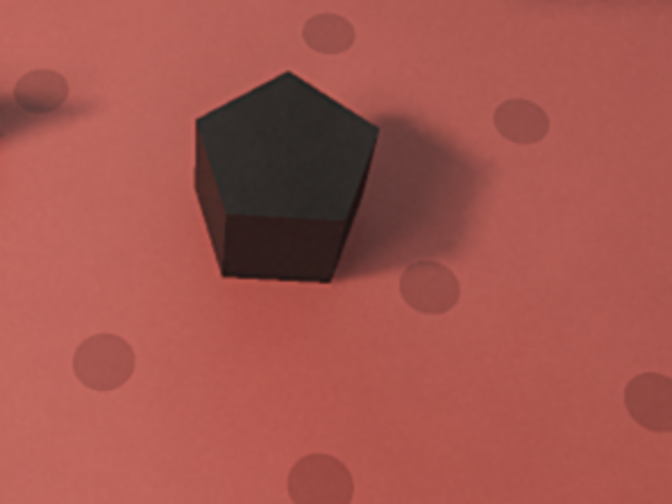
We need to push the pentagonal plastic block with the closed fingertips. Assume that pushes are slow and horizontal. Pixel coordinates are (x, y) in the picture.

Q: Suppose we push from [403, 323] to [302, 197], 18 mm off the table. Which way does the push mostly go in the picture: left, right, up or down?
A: up

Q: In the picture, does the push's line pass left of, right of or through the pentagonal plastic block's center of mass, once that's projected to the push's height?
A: Through it

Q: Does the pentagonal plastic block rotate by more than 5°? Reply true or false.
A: false
